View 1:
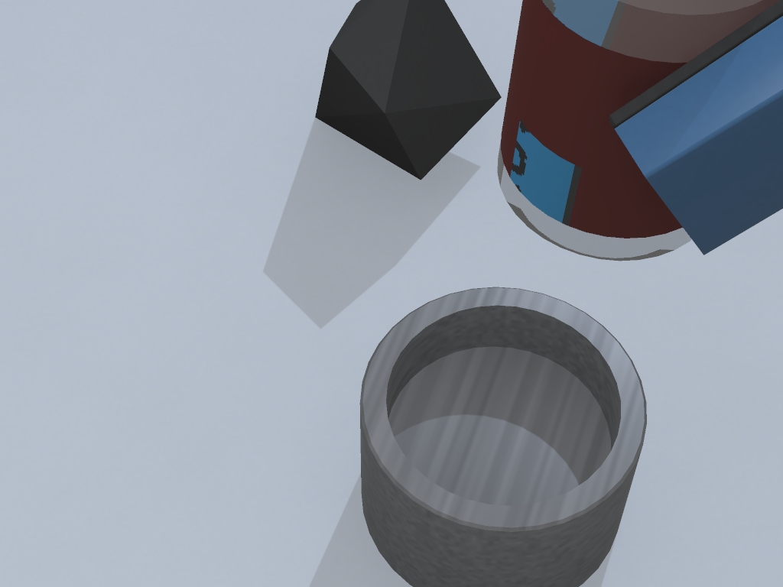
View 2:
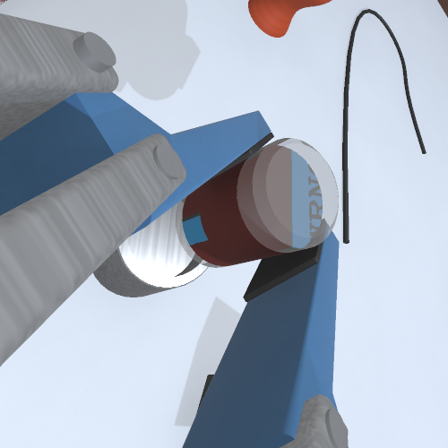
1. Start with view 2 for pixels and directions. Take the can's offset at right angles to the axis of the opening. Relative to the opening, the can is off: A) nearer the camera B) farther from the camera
A
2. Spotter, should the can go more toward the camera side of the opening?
No
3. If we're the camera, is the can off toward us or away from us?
toward us
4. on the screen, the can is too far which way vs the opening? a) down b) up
a
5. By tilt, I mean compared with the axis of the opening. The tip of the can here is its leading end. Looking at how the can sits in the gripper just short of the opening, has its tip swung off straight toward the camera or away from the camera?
Its tip has swung 3° away from the camera.
